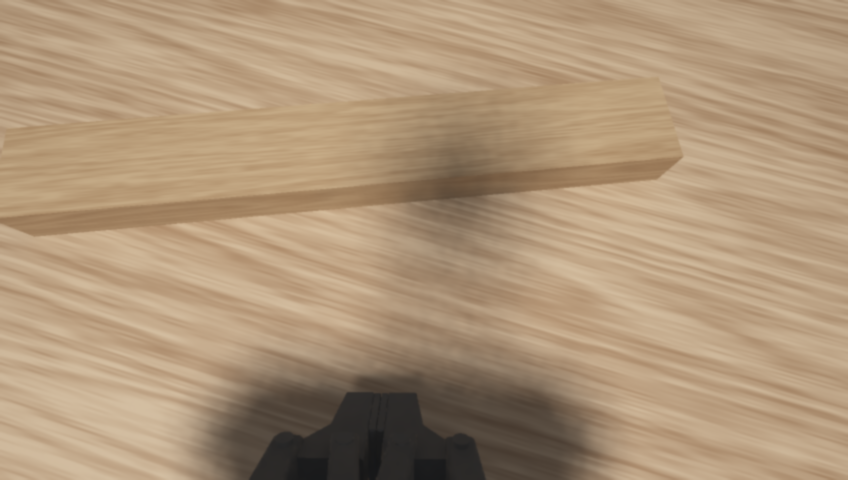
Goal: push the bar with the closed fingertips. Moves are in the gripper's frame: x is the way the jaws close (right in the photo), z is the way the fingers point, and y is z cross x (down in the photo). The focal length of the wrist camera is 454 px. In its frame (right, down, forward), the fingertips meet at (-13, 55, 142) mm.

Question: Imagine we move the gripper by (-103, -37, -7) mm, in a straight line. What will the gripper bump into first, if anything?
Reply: Nothing

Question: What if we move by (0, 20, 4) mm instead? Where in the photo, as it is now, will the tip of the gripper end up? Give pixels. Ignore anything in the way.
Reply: (382, 462)
